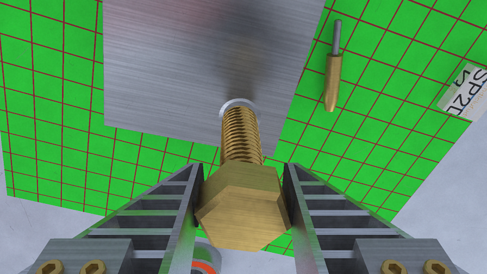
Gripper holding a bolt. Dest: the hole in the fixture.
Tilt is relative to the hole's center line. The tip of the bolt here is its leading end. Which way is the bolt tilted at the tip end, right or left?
Left
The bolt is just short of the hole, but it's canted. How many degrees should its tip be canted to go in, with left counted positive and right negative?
-2°
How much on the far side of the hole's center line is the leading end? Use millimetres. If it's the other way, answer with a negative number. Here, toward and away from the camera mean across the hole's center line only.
-5.0
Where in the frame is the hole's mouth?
(239, 117)
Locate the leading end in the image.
(239, 120)
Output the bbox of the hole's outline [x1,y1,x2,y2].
[222, 102, 256, 132]
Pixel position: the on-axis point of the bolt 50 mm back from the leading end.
(243, 199)
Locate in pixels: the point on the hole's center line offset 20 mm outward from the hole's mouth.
(239, 139)
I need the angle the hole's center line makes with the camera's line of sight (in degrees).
28°
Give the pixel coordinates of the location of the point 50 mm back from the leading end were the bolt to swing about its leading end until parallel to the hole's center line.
(237, 197)
